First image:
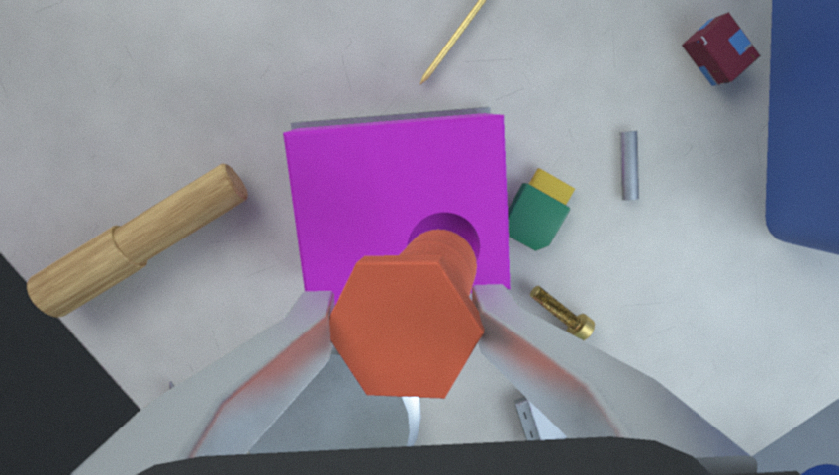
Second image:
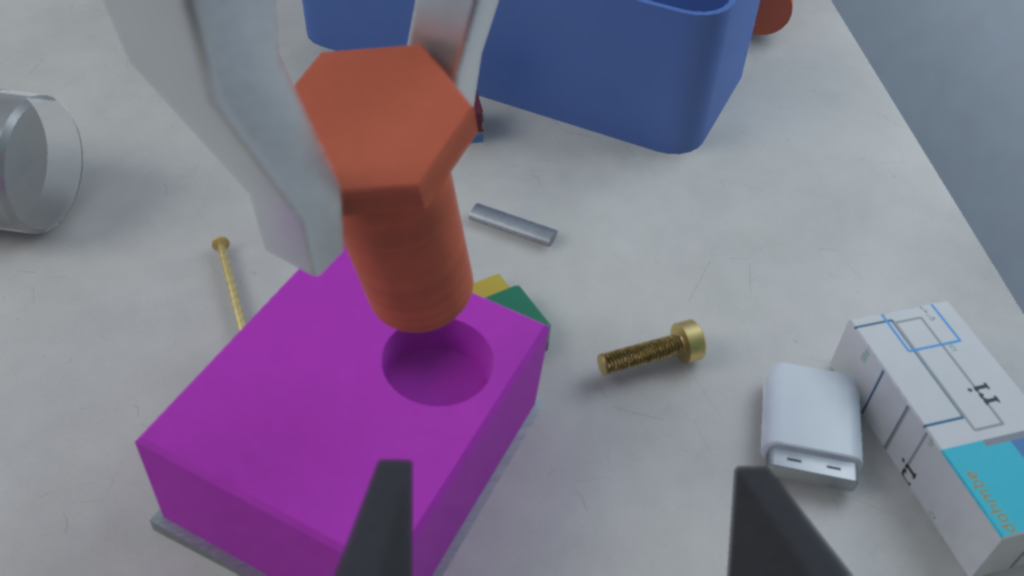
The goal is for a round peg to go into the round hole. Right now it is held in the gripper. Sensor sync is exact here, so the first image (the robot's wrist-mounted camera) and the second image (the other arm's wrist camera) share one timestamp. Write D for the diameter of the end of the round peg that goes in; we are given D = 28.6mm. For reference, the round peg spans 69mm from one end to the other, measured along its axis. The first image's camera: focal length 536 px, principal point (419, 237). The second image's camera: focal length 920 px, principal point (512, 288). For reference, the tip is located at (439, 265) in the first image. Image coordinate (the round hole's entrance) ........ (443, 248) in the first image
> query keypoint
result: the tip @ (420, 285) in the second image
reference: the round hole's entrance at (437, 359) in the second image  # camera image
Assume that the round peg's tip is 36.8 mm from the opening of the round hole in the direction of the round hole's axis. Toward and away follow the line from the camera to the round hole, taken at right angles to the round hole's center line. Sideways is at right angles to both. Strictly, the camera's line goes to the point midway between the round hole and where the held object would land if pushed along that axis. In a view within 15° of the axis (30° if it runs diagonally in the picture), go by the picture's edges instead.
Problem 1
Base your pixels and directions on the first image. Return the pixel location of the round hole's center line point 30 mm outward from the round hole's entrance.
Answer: (452, 267)
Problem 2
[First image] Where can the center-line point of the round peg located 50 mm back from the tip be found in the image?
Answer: (414, 308)
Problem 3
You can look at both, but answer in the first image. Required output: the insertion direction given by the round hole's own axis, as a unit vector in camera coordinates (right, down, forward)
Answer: [-0.08, -0.24, 0.97]
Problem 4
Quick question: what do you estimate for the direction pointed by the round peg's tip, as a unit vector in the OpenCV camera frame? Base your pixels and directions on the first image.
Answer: [0.19, -0.20, 0.96]
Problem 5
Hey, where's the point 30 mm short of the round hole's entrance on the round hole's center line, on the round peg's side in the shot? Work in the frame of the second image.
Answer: (441, 293)
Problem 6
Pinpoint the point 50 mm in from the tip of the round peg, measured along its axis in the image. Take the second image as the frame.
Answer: (384, 170)
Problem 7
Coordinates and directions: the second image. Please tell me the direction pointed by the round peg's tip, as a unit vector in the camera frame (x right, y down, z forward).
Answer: [0.07, 0.50, 0.86]
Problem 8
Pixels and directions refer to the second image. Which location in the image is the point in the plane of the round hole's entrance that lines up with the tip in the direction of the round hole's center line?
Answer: (417, 368)
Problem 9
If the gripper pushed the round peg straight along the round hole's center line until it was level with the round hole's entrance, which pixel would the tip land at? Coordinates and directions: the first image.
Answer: (430, 242)
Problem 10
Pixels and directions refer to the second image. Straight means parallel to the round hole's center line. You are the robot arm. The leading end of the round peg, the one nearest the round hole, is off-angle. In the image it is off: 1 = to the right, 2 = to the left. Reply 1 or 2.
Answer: 1
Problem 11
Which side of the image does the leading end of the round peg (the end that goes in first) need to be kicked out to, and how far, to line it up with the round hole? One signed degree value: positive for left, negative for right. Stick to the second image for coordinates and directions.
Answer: 10°
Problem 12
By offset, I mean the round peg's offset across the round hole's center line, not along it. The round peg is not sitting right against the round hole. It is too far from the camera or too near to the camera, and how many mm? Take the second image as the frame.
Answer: Too near to the camera, by 3 mm.
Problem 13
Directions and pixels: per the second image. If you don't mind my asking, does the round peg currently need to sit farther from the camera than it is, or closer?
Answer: farther
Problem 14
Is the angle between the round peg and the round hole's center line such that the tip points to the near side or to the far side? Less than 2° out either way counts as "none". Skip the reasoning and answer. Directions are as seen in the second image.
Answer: far side
